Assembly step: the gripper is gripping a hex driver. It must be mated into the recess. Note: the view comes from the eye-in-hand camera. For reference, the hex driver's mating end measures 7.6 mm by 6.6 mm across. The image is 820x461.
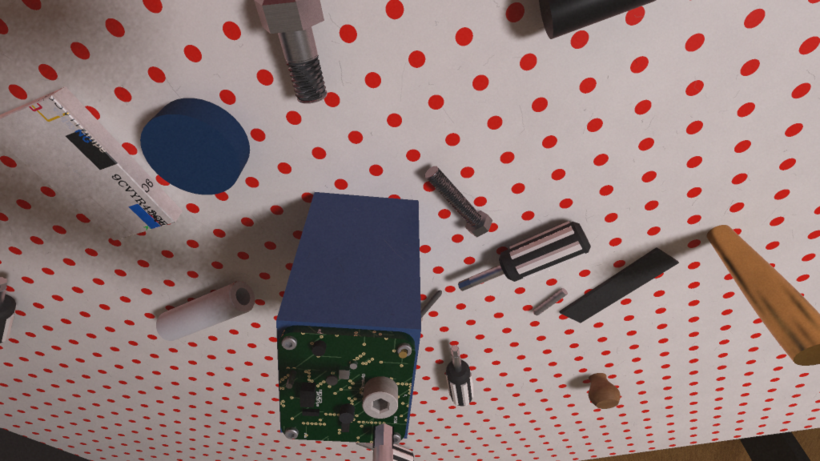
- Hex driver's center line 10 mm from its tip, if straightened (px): (383, 451)
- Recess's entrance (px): (380, 406)
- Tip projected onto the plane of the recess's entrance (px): (385, 381)

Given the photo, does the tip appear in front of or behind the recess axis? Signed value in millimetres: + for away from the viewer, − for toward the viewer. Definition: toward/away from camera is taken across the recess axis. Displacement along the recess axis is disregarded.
-14.7

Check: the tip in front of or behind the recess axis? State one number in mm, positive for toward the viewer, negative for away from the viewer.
14.7
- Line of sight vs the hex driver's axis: 50°

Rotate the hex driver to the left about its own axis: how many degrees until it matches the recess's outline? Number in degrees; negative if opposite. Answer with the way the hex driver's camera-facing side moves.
-3

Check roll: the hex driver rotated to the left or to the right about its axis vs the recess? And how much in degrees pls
Left, 3°
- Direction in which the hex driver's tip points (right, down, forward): [-0.03, -0.39, 0.92]
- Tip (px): (383, 429)
